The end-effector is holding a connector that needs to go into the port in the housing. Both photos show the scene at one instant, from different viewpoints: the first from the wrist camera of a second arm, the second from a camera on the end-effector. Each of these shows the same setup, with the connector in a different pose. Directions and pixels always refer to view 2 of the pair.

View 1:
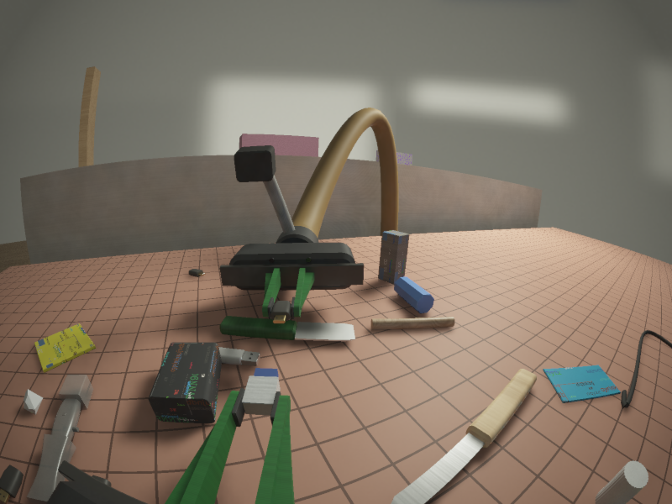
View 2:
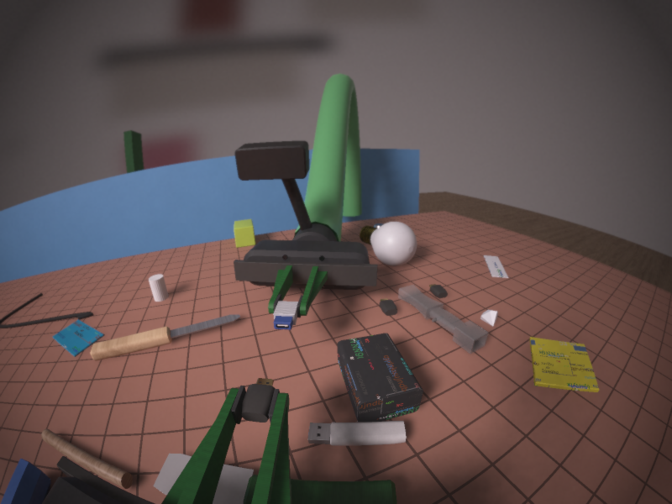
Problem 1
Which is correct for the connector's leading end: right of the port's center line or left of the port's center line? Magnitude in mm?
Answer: 0 mm

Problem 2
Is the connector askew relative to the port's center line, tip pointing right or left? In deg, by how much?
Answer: 0.0 degrees

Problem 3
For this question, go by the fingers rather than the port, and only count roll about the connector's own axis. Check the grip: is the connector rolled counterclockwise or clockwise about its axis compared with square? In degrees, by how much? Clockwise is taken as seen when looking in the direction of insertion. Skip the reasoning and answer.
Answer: 0.0 degrees

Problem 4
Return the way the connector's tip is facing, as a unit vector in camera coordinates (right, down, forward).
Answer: [0.01, -0.31, 0.95]

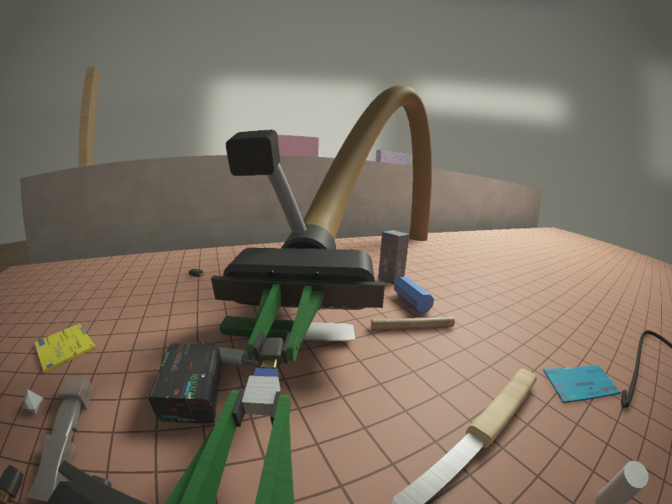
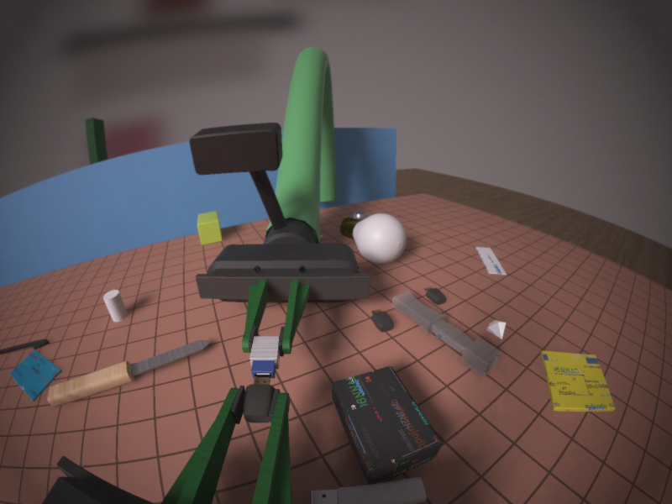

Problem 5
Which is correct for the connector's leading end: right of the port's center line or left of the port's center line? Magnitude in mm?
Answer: 0 mm

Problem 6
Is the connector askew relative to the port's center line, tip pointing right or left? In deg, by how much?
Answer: Left, 0.1 degrees

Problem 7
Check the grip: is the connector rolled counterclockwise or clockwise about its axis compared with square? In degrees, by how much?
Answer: Clockwise, 0.3 degrees

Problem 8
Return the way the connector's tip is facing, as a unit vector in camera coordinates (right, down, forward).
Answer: [-0.11, -0.38, 0.92]
